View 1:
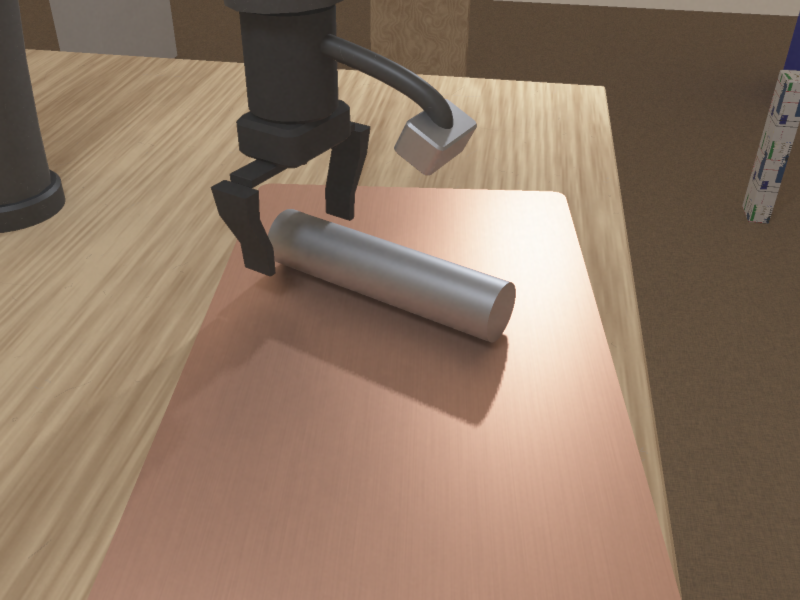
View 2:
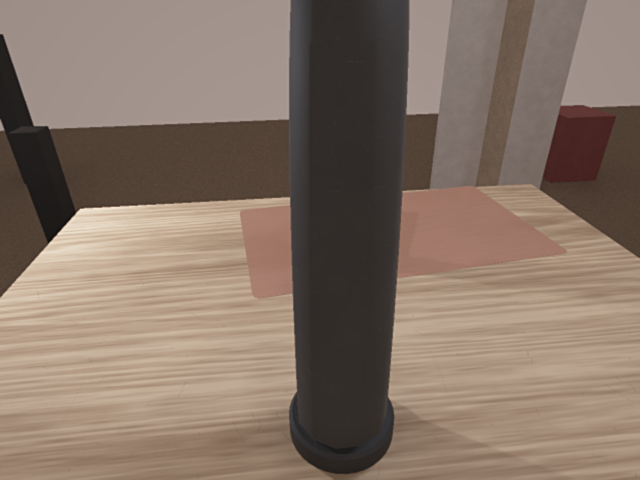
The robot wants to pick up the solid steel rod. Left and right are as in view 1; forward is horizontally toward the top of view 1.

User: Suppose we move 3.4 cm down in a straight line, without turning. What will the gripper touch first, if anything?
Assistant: The table
